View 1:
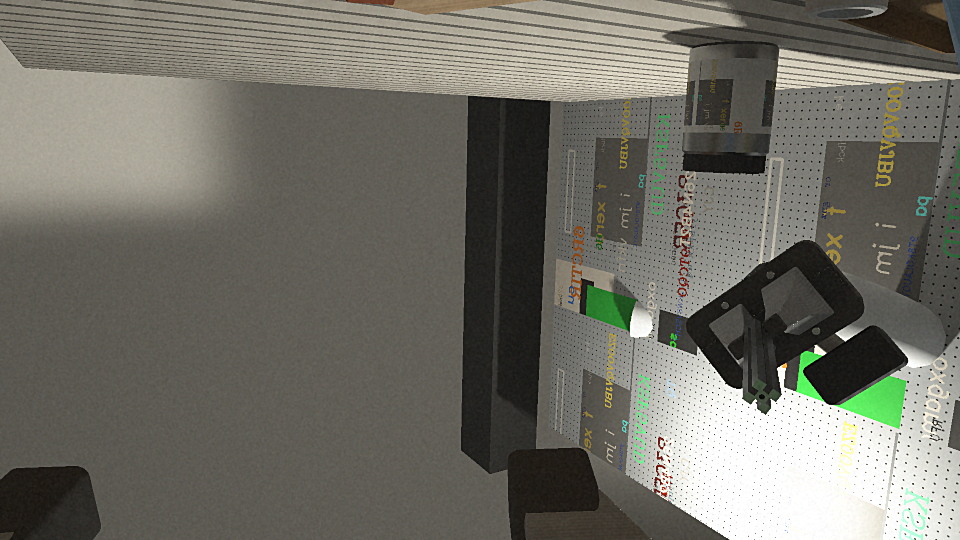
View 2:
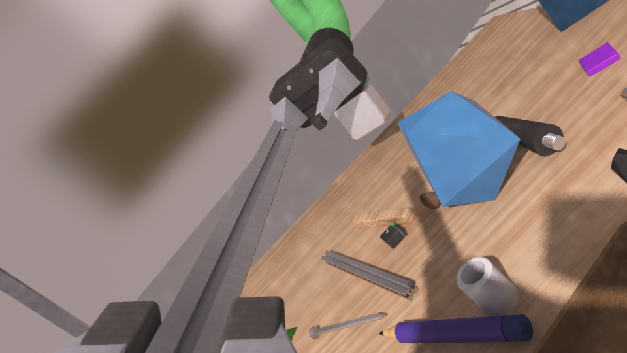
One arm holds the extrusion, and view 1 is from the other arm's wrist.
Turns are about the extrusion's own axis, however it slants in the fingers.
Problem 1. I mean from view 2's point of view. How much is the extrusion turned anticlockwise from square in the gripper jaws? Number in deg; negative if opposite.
-19
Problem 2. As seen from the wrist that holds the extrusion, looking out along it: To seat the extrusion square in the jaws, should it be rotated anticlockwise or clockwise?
Anticlockwise
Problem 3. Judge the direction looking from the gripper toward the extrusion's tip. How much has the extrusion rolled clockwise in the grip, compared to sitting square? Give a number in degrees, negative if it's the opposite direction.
+19
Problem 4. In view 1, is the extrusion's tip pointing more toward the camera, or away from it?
Toward
